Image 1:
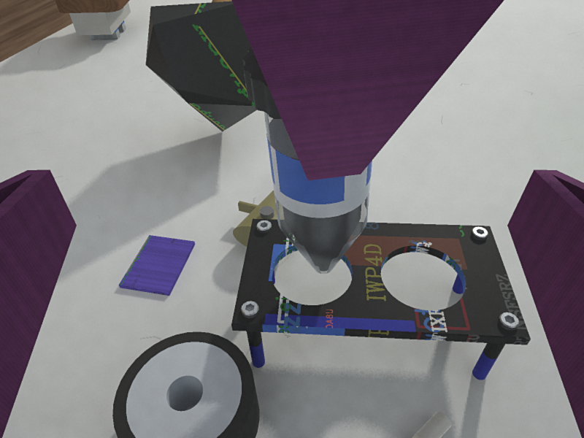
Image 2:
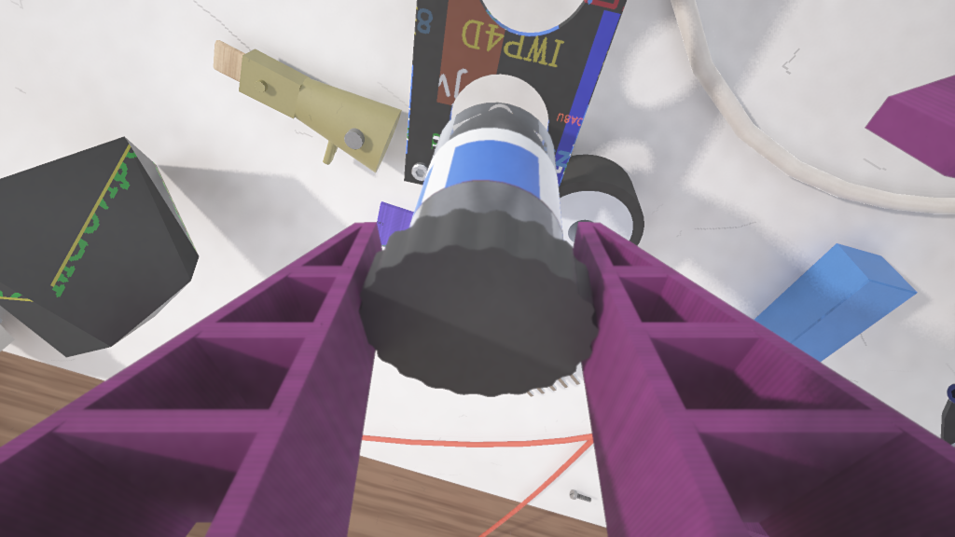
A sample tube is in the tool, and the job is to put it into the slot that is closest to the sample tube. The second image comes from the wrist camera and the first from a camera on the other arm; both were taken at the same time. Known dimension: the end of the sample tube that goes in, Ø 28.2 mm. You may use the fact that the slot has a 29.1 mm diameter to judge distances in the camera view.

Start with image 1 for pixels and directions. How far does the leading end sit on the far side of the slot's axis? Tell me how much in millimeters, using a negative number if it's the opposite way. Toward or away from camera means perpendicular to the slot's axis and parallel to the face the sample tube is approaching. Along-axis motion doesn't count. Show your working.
Image 1: leading end at (323, 266), slot at (311, 271)
Image 2: leading end at (499, 116), slot at (498, 126)
Let g be the gap along the axis, d the offset away from image 1's camera, and s the offset to the right in image 1
s ≈ 4.2 mm
In image 1 it looks 2.0 mm out along the axis: 0.64 g + 0.77 d - 0.02 s = 2.0
In image 2 it looks -0.1 mm across the axis (right is positive): -1.0 d + 0.05 s = -0.1
Solving: g = 2.9 mm, d = 0.3 mm
Answer: 0.3

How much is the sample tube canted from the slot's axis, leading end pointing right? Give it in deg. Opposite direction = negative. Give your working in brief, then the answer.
Leading end at (323, 266)
30 mm back along its center line: (321, 203)
If it were straight, that would be at (325, 202)
The difference has a component of 3.5 px left
At about 3.27 px/mm, that's 3.5 / 3.27 = 1.1 mm
Its back end leans asin(1.1 / 30) = 2° that way, so its leading end points right
Answer: 2

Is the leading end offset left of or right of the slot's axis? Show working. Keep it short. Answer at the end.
Leading end at (323, 266), slot at (311, 271)
Gap along the axis ≈ 2.8 mm
Pushed straight in, it lands at (323, 271)
Its miss has a component of 11.6 px right
Scale that way ≈ 2.79 px/mm
Offset = 11.6 / 2.79 = 4.2 mm
Answer: Right
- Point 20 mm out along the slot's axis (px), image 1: (311, 232)
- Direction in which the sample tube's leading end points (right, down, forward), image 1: [0.07, 0.71, 0.70]
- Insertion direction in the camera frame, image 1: [0.03, 0.72, 0.69]
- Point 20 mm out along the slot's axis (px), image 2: (493, 157)
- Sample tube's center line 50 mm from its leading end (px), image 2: (487, 224)
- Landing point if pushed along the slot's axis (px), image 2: (500, 112)

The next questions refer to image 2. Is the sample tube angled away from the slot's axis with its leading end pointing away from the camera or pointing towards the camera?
Towards

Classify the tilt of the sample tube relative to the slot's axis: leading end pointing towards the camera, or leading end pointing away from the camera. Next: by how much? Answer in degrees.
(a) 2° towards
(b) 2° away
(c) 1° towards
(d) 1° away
a
